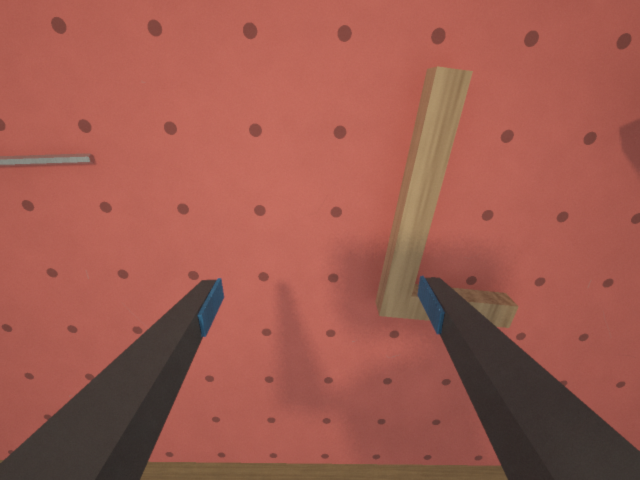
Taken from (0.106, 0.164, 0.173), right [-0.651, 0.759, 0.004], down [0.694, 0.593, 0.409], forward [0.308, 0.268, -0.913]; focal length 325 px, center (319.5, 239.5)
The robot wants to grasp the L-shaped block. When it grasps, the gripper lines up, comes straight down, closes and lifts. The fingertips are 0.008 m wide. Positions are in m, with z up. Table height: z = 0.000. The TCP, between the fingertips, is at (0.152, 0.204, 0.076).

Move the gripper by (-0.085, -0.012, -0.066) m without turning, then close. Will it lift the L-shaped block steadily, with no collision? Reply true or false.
true

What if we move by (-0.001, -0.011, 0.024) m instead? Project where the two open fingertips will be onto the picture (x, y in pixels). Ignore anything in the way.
(166, 311) and (418, 308)
